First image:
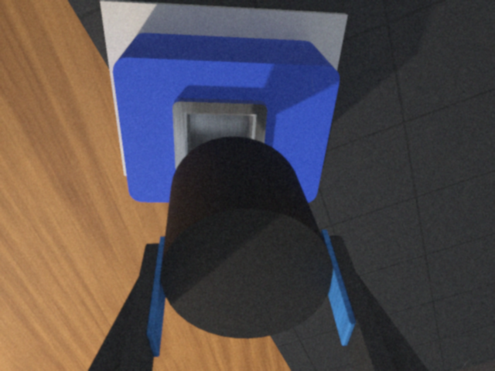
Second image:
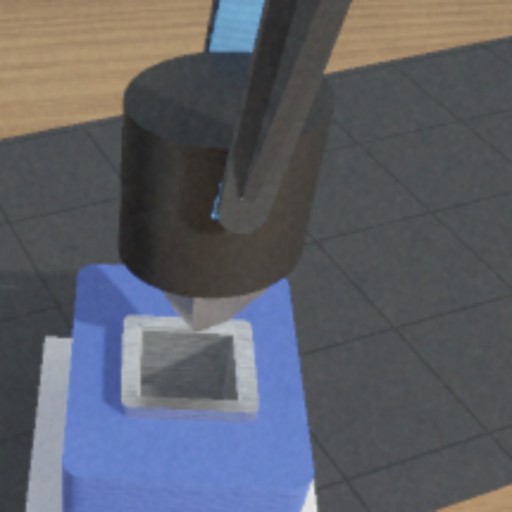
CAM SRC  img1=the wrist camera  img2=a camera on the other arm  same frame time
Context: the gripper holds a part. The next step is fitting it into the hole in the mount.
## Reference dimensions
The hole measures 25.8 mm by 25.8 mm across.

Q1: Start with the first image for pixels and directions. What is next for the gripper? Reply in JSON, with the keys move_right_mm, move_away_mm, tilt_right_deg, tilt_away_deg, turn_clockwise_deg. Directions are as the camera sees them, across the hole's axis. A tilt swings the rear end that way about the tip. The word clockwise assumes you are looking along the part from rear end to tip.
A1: {"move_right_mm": -4.7, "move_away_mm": -2.5, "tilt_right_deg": -2, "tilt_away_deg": 1, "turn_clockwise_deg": 31}
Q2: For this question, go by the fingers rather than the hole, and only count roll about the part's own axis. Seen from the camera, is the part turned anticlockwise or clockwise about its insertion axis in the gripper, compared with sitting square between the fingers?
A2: Anticlockwise
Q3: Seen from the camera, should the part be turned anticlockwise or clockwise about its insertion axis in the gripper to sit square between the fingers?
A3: Clockwise
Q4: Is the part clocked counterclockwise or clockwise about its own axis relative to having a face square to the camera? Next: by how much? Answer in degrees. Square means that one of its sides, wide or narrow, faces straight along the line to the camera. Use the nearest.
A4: counterclockwise, 21 deg
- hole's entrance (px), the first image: [219, 145]
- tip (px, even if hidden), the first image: [232, 166]
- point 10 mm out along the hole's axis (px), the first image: [219, 157]
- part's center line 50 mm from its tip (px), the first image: [245, 256]
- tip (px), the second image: [201, 315]
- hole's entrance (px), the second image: [188, 361]
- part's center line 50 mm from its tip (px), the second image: [223, 136]
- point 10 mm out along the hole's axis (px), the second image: [192, 333]
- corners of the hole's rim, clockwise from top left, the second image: [141, 327], [233, 331], [238, 398], [140, 393]
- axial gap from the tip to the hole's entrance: 12.3 mm
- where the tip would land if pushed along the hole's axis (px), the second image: [196, 349]
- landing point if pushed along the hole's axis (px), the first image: [231, 150]
